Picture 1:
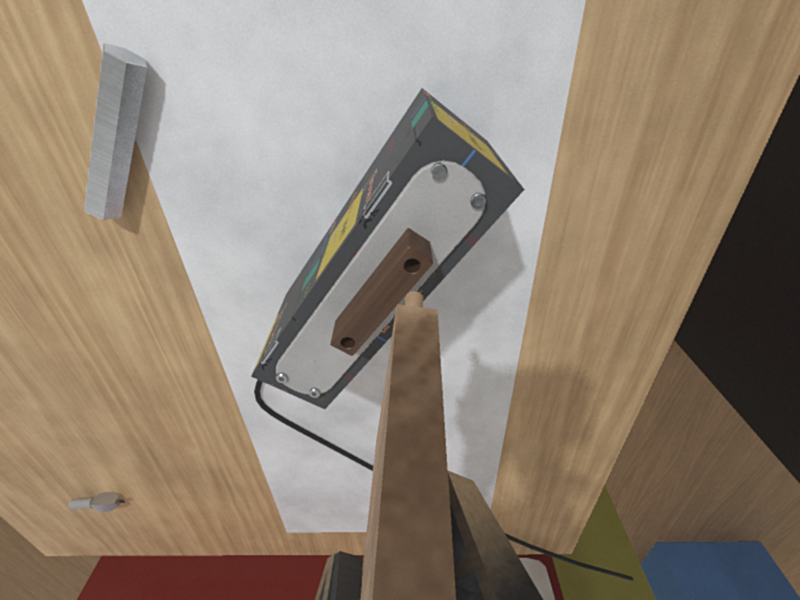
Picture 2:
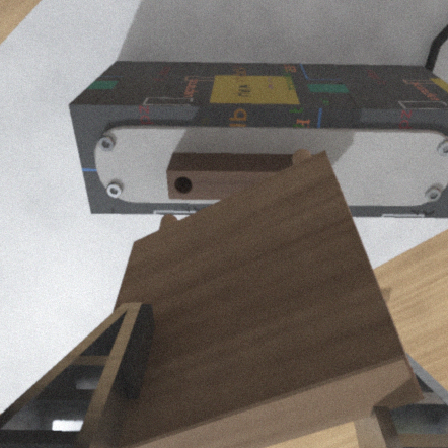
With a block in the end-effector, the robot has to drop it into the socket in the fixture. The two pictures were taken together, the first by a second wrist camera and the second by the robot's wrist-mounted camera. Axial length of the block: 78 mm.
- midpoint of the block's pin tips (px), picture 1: (404, 351)
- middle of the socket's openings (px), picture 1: (377, 307)
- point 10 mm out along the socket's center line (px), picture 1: (376, 324)
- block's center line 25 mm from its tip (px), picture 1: (401, 414)
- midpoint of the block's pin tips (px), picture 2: (232, 190)
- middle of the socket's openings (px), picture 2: (246, 186)
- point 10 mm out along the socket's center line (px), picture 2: (246, 199)
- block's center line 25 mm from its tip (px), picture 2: (232, 239)
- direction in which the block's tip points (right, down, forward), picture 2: [-0.02, -0.63, 0.77]
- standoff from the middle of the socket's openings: 21.7 mm
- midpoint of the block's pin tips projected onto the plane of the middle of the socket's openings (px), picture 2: (234, 160)
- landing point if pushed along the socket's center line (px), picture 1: (403, 310)
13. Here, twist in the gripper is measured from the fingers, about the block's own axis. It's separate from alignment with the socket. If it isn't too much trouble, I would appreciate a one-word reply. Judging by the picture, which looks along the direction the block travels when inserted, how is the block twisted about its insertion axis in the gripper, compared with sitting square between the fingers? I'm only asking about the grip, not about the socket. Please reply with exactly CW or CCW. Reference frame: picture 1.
CCW
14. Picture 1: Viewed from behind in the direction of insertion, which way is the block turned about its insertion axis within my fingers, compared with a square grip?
Anticlockwise
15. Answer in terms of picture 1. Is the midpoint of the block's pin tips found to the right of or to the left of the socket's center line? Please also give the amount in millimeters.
9.4 mm right
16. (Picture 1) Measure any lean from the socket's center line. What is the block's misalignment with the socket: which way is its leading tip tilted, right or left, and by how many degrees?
Right, 2.4 degrees
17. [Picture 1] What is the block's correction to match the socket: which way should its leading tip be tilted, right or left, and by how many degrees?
Left, 2.4 degrees
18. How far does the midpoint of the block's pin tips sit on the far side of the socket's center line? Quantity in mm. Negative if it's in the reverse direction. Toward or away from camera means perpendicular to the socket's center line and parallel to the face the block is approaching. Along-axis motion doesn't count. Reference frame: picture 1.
1.2
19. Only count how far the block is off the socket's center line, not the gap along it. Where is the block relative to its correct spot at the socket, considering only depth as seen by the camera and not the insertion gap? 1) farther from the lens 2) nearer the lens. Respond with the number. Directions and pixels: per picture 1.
1
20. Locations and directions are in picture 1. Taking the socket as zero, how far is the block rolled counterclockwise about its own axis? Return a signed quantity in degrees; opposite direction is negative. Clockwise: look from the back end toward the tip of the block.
28.1
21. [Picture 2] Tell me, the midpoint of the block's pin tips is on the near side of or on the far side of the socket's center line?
near side
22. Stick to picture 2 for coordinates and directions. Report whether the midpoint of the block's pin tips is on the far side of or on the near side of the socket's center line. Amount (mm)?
8.5 mm to the near side
